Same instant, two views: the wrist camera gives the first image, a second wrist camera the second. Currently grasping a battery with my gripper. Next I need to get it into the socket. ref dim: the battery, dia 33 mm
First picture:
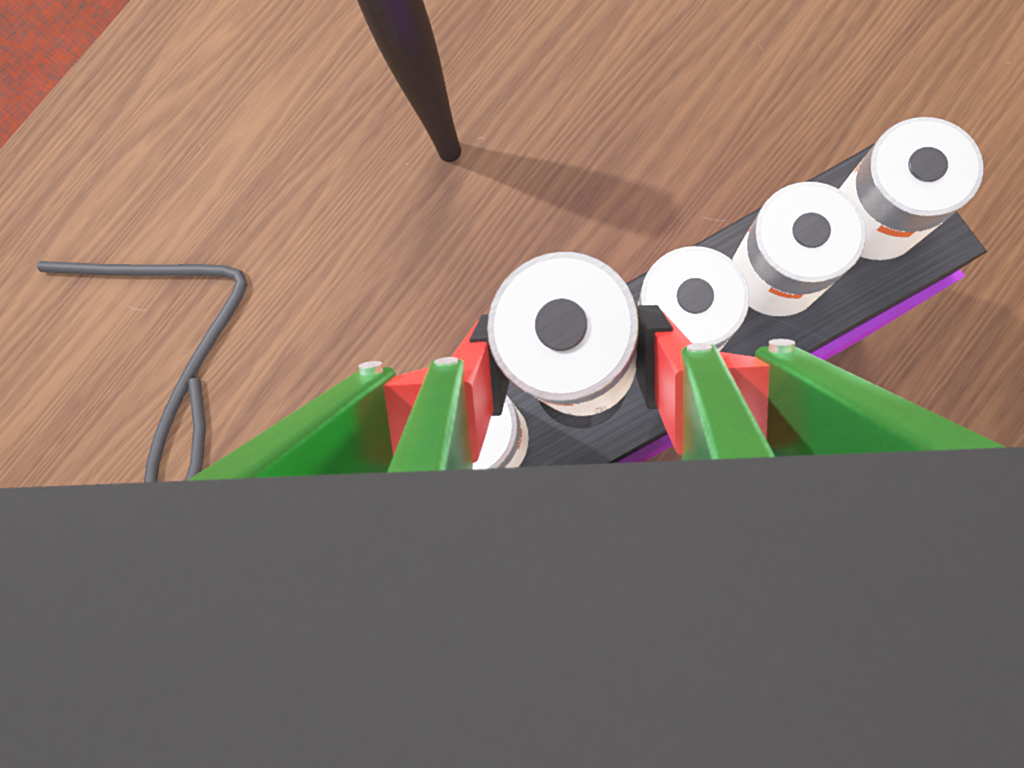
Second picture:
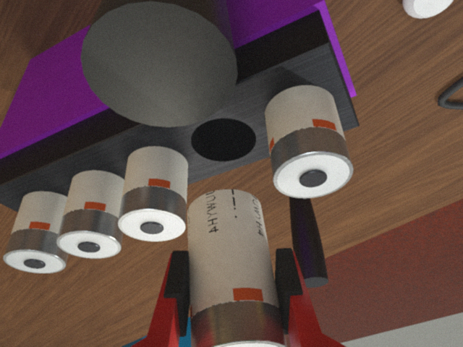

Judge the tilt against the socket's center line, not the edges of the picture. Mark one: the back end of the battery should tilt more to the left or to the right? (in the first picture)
right
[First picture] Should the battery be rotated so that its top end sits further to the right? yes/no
yes
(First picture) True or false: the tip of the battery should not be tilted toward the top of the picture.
True
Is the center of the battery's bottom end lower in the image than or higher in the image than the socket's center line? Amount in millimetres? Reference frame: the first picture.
Lower, 1 mm
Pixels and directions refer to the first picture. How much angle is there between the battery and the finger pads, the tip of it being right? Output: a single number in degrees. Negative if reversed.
5
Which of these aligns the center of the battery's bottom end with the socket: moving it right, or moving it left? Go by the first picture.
Left
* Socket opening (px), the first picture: (580, 382)
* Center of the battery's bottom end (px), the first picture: (581, 361)
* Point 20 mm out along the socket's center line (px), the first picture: (580, 372)
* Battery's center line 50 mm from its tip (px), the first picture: (566, 333)
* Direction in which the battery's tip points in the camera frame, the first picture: [0.17, 0.10, 0.98]
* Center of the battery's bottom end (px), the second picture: (224, 211)
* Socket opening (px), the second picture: (223, 141)
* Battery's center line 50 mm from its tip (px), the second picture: (236, 324)
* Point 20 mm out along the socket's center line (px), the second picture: (224, 172)
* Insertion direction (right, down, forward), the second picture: [-0.03, -0.81, 0.59]
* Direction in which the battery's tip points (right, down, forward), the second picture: [-0.09, -0.76, 0.64]
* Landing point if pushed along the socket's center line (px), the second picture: (222, 140)
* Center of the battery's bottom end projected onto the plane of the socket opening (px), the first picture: (582, 385)
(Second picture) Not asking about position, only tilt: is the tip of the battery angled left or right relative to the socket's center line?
Left
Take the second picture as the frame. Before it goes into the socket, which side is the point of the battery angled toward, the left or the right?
It's angled toward the left.
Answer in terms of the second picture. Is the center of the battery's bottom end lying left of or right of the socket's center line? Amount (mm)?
Left, 1 mm
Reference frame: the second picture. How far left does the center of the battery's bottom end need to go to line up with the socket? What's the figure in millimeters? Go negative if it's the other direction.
-1
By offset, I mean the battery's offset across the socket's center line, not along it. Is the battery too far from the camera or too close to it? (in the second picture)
Too close to the camera, by 1 mm.
